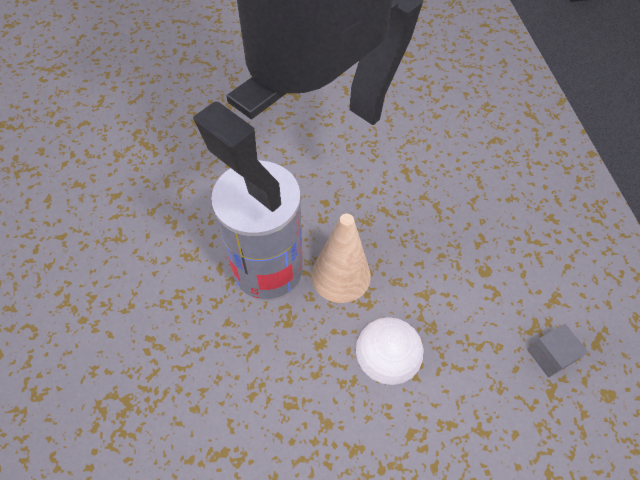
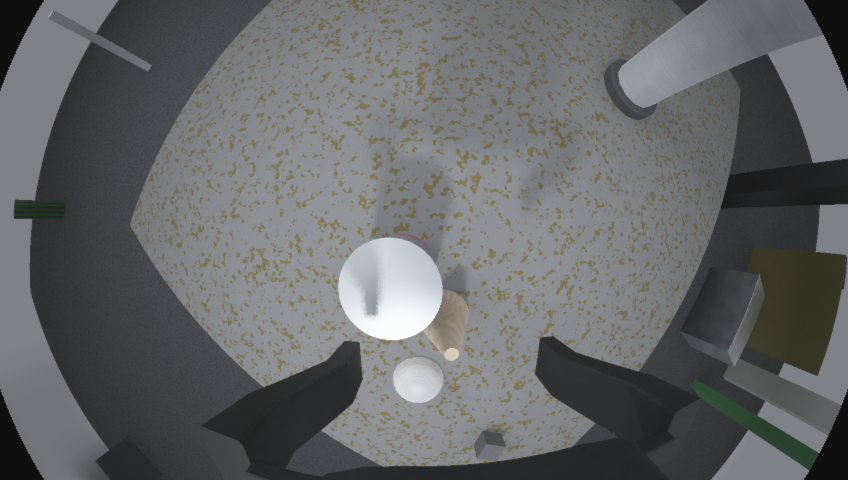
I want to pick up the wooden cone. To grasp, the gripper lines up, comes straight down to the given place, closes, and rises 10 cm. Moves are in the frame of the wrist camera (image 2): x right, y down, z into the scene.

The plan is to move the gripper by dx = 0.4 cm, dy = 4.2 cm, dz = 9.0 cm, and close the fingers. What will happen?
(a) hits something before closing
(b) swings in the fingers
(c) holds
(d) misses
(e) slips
e
